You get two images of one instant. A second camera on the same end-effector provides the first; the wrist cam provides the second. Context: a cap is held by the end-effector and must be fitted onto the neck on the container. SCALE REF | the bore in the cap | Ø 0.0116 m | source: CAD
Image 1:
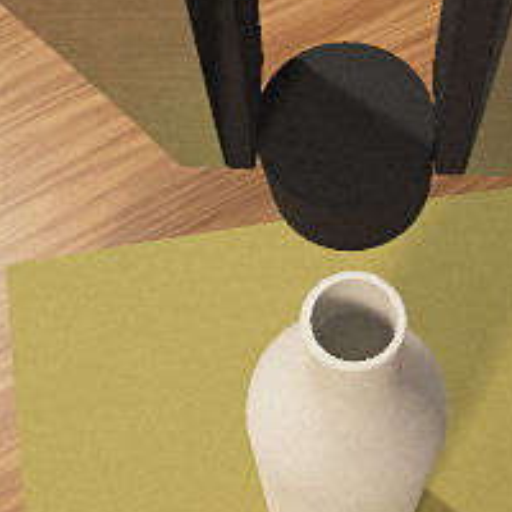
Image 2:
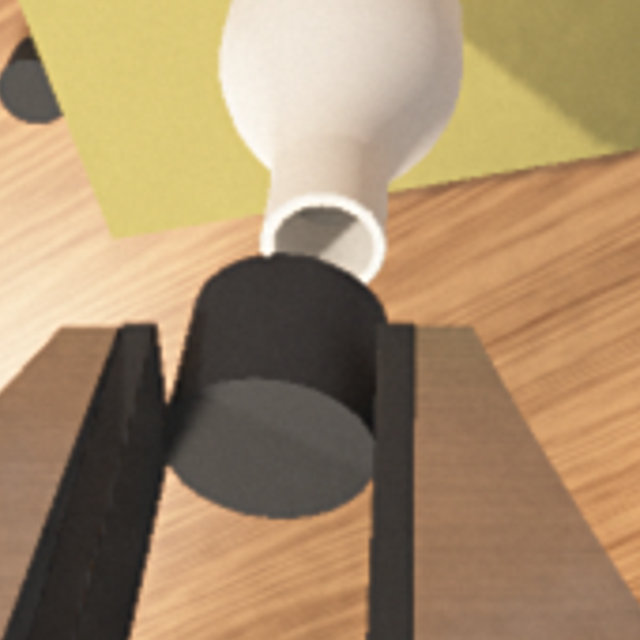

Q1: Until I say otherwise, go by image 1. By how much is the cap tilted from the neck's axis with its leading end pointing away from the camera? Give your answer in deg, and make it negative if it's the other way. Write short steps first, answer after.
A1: If it were straight, the cap would be seen about 27° from end-on
It's seen about 19° from end-on
Its tail end leans 27 - 19 = 8° towards the camera, so its leading end points away from the camera
Final answer: 8

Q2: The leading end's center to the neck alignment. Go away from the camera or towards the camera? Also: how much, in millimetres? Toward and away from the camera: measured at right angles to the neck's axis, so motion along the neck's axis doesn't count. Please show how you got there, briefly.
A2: Image 1: leading end at (350, 174), neck at (354, 319)
Image 2: leading end at (291, 322), neck at (323, 247)
Let g be the gap along the axis, d the offset away from image 1's camera, and s the offset to the right in image 1
s ≈ -1.1 mm
In image 1 it looks 12.9 mm out along the axis: 0.34 g + 0.94 d + 0.01 s = 12.9
In image 2 it looks 5.8 mm out along the axis: 0.57 g - 0.82 d - 0.08 s = 5.8
Solving: g = 19.6 mm, d = 6.7 mm
Final answer: towards, 6.7 mm

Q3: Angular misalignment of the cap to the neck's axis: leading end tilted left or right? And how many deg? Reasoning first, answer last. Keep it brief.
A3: Leading end at (350, 174)
10 mm back along its center line: (345, 133)
If it were straight, that would be at (352, 118)
The difference has a component of 6.4 px left
At about 12.31 px/mm, that's 6.4 / 12.31 = 0.5 mm
Its tail end leans asin(0.5 / 10) = 3° that way, so its leading end points right
Final answer: right, 3°

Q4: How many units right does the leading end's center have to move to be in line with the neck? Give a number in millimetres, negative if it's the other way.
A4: 1.1
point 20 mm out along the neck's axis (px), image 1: (359, 242)
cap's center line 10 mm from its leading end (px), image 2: (273, 428)
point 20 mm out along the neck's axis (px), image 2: (308, 396)
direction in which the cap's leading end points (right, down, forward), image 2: [0.05, -0.64, 0.77]
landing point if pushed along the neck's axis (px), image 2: (309, 182)
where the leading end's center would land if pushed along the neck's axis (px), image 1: (347, 258)

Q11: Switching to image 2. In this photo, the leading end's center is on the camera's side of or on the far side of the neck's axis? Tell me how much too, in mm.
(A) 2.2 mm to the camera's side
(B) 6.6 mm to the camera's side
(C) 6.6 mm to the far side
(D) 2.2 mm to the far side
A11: B

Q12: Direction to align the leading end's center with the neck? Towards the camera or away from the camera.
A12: away

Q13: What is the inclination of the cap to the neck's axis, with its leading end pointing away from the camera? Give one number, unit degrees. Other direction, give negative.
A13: -8

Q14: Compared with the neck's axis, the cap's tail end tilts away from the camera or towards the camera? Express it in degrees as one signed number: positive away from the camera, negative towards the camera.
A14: 8
